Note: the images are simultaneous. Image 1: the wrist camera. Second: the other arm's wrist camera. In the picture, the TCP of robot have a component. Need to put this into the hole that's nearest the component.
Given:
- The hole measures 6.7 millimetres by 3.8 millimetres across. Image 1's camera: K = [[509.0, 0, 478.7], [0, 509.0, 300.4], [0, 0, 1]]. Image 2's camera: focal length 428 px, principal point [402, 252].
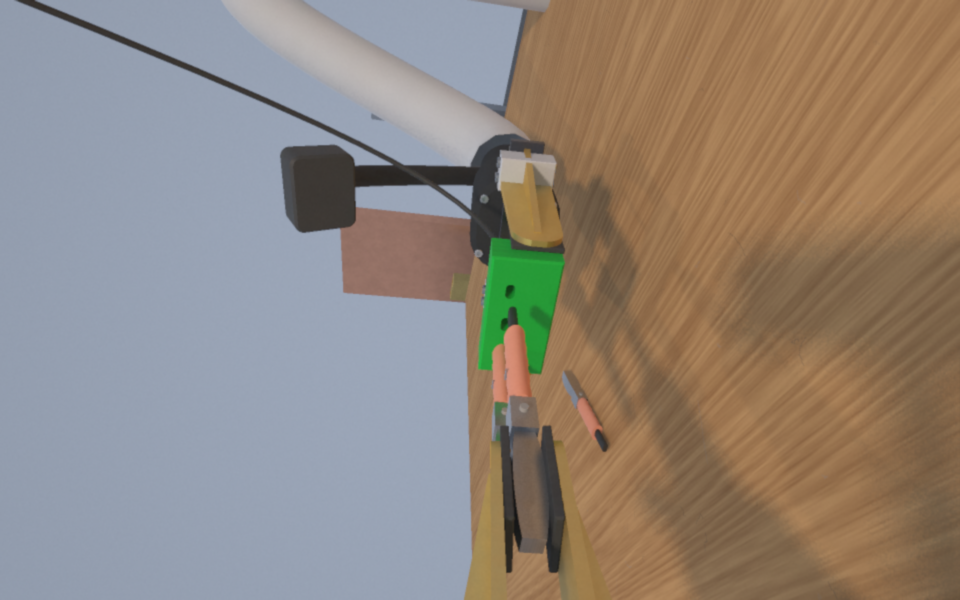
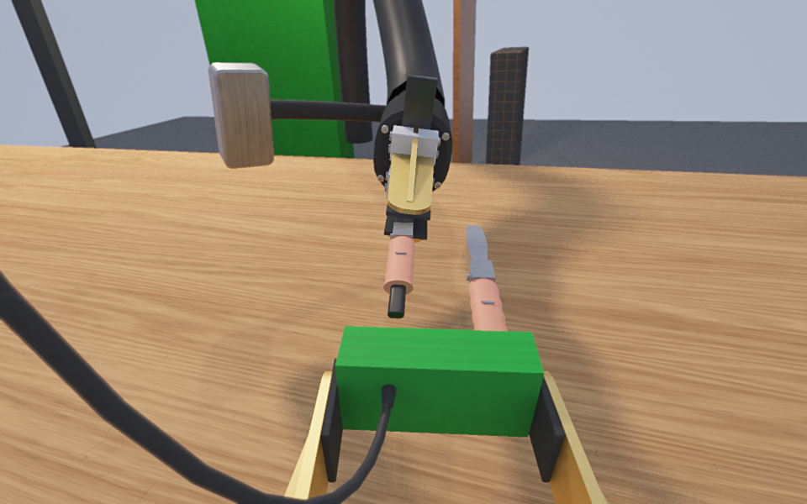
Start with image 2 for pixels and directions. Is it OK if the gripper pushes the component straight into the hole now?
Yes. It's lined up and straight, so slide it straight in.
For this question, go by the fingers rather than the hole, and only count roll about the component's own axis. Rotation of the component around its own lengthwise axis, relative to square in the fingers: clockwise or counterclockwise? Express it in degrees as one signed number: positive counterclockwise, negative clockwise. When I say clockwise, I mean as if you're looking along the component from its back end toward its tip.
-6
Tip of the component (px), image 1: [512, 312]
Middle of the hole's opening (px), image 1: [510, 291]
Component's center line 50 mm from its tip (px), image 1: [520, 407]
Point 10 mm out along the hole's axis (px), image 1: [511, 305]
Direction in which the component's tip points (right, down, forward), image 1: [0.00, -0.54, 0.84]
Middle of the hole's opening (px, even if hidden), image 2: [393, 346]
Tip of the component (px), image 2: [395, 315]
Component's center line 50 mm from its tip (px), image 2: [402, 242]
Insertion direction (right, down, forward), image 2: [-0.05, 0.54, -0.84]
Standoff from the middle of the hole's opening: 15.2 mm
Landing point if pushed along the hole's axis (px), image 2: [392, 346]
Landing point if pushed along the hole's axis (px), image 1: [510, 291]
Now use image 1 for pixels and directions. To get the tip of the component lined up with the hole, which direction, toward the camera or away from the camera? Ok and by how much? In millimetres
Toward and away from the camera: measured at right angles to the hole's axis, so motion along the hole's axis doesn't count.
Away, 0.1 mm
